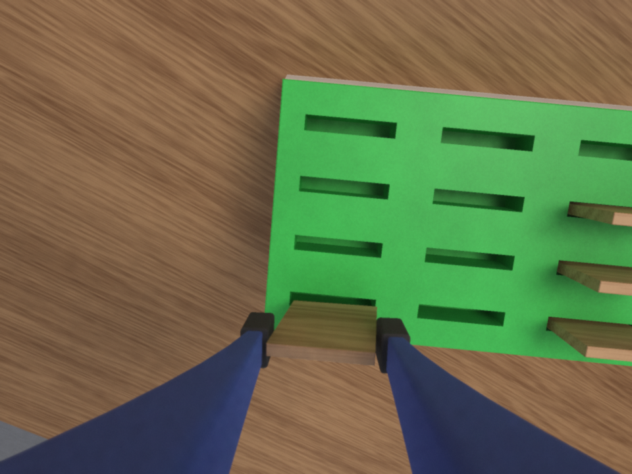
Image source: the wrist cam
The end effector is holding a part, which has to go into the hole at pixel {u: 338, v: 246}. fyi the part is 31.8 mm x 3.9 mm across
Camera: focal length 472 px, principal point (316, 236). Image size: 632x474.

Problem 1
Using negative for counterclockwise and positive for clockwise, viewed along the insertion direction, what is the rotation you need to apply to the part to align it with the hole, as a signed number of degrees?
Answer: +3.3°
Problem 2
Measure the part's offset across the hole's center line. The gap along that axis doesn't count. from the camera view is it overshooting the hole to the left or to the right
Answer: to the left
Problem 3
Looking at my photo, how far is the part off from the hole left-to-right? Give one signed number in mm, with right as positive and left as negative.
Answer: -1.2 mm
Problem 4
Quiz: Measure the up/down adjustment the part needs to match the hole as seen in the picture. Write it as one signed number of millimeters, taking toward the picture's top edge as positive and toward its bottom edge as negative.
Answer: +23.1 mm
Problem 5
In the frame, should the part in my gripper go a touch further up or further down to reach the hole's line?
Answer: up
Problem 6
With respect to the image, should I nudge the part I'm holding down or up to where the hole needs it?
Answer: up
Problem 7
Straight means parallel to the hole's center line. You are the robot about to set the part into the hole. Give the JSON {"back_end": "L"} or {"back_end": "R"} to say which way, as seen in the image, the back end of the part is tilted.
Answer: {"back_end": "L"}
